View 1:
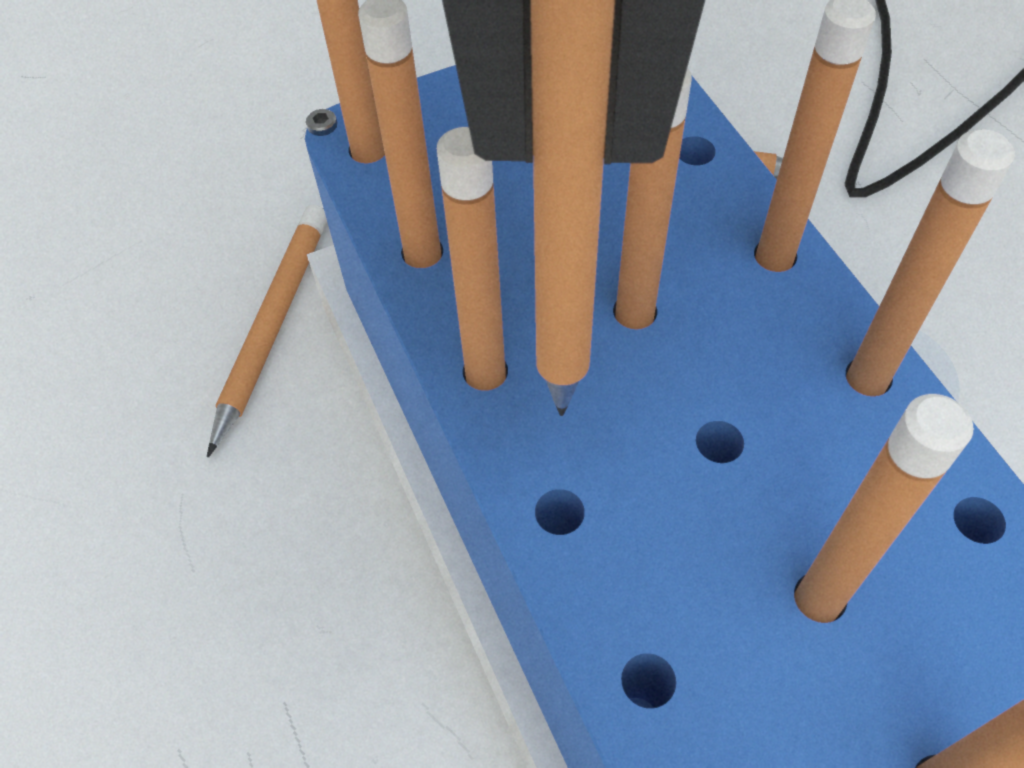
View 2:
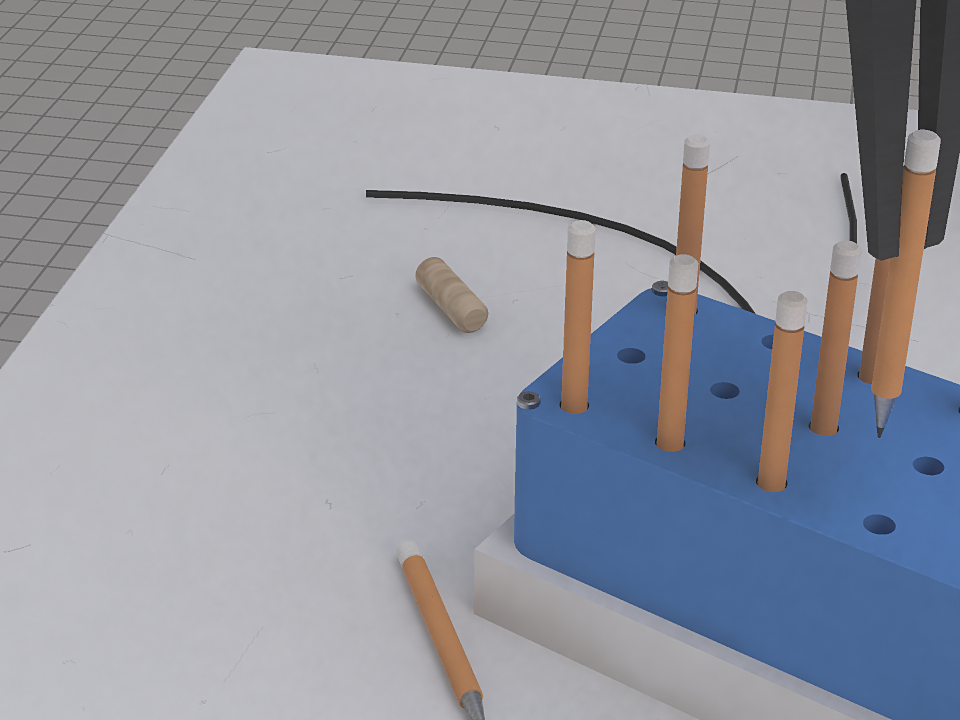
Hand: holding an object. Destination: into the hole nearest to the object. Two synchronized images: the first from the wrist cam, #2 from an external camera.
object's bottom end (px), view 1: [561, 413]
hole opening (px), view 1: [559, 511]
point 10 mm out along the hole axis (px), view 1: [560, 487]
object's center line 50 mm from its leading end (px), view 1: [567, 198]
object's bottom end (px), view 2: [879, 436]
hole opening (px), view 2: [879, 524]
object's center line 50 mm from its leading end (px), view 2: [903, 274]
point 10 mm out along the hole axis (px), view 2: [883, 495]
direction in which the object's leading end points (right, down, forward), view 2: [-0.01, 0.84, 0.55]
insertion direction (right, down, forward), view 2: [-0.01, 0.84, 0.55]
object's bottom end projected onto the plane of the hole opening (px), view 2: [867, 514]
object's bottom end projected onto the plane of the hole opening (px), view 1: [559, 485]
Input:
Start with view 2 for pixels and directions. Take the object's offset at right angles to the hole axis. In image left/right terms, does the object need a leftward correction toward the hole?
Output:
No
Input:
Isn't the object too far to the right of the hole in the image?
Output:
No
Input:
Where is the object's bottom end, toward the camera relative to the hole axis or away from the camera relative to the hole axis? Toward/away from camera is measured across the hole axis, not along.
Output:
away
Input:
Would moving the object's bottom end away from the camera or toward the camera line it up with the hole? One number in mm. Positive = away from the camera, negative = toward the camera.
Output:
-3.6
